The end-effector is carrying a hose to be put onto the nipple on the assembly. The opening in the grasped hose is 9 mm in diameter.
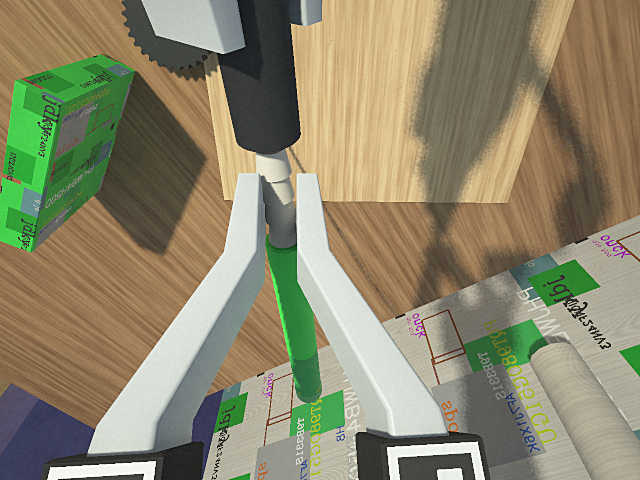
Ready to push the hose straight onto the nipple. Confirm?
Yes. It's lined up and straight, so push it straight on.
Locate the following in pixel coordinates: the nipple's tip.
(270, 147)
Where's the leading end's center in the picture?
(268, 137)
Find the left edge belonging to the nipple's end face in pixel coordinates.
(255, 149)
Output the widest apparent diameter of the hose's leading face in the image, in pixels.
65
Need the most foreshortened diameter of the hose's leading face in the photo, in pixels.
30
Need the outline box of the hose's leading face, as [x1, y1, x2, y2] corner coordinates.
[236, 122, 300, 153]
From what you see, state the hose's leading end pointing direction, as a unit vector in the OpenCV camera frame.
[0.04, 0.73, 0.68]
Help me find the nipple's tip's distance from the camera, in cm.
8.8 cm
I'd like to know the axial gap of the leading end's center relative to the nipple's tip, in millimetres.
2.5
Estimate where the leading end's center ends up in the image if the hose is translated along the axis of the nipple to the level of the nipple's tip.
(270, 147)
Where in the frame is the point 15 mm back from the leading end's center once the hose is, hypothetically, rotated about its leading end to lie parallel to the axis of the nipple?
(257, 66)
